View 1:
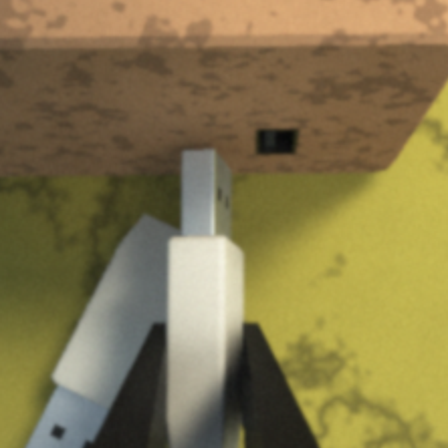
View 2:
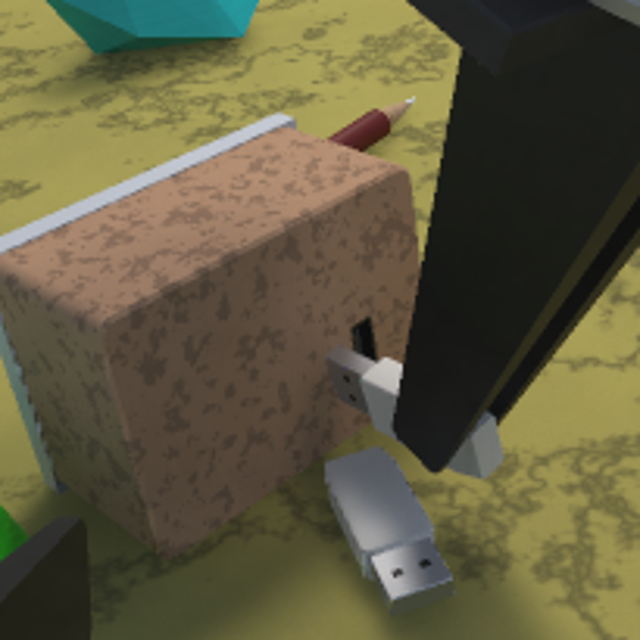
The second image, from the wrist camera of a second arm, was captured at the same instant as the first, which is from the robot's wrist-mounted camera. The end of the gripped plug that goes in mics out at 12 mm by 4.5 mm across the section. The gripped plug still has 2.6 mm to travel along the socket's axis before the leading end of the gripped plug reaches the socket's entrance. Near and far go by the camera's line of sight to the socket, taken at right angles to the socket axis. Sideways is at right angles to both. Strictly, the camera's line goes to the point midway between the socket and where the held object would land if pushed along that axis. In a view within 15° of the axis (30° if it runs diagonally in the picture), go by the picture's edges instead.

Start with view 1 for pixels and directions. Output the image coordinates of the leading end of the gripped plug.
(207, 159)
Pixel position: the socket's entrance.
(276, 142)
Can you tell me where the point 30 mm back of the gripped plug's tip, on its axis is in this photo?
(206, 378)
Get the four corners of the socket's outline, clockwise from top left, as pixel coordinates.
(259, 130), (295, 129), (291, 153), (259, 153)
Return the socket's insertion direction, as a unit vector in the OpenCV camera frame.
[-0.01, -0.97, 0.23]
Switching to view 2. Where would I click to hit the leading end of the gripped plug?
(338, 371)
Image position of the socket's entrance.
(364, 347)
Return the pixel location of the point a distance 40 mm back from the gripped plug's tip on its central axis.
(485, 446)
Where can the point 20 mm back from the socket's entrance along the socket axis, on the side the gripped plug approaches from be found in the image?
(433, 381)
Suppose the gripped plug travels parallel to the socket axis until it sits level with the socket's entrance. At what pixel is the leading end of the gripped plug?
(329, 367)
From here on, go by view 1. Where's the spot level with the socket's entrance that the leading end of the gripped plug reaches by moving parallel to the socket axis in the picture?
(207, 141)
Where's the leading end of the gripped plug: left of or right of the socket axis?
left
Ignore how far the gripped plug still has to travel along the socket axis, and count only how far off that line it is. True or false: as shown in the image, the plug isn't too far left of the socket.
False
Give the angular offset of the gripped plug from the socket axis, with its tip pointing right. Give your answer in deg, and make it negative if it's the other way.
0
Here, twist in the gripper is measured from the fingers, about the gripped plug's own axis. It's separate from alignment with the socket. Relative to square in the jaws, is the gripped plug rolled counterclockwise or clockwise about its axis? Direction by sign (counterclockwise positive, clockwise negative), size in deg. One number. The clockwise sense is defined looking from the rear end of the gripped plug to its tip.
13
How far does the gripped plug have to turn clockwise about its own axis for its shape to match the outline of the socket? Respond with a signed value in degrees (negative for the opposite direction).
9
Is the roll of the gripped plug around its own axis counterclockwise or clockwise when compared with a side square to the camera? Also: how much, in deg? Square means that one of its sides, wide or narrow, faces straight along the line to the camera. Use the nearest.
counterclockwise, 13°
